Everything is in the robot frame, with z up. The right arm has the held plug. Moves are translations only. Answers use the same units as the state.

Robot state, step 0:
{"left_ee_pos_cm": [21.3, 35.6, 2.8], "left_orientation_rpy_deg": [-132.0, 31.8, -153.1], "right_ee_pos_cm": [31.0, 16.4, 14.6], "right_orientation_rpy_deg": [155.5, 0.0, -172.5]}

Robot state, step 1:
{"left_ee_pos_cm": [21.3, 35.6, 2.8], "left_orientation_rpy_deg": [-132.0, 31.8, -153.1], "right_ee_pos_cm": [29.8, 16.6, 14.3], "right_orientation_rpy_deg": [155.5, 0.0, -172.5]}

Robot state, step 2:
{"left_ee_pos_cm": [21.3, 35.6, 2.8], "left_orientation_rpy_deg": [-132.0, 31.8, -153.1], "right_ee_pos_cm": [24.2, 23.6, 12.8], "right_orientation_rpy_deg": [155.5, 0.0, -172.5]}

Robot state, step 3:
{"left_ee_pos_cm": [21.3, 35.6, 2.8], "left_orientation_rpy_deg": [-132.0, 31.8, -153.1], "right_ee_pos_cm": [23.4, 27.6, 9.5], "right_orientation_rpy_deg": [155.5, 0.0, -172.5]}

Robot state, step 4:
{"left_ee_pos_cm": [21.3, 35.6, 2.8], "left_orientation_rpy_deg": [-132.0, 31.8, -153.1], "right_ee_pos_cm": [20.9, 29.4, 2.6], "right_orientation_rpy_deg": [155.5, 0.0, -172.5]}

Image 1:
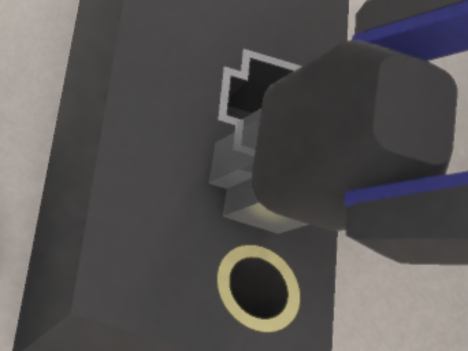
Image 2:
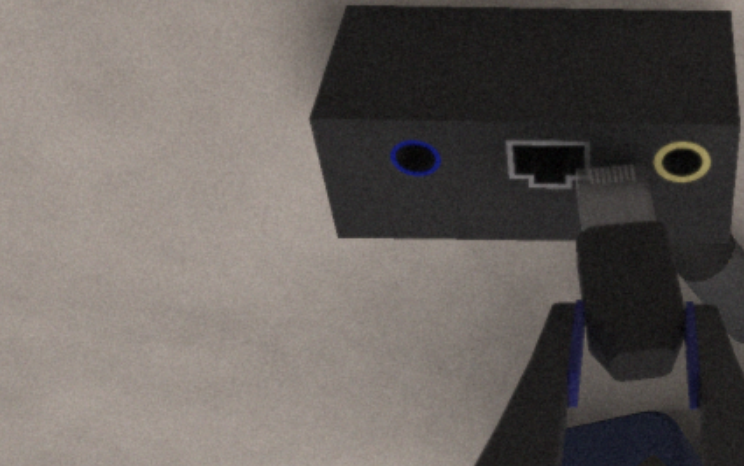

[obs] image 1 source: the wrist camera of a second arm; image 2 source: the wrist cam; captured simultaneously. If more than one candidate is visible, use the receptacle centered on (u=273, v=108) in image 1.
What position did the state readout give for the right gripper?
[20.9, 29.4, 2.6]
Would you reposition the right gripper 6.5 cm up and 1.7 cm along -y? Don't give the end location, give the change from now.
[0.0, -1.7, 6.5]
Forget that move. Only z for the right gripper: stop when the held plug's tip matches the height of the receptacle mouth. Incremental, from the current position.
[0.0, 0.0, -0.2]
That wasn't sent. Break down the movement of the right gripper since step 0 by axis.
[-10.1, 13.0, -12.0]
